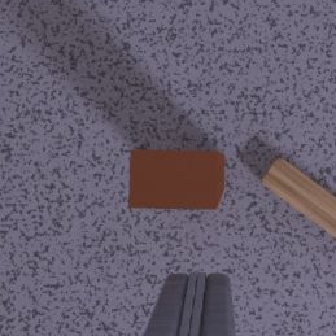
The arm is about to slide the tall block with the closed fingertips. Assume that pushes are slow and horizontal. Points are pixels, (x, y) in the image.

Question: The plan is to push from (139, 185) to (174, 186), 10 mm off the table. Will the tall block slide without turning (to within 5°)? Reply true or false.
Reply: false
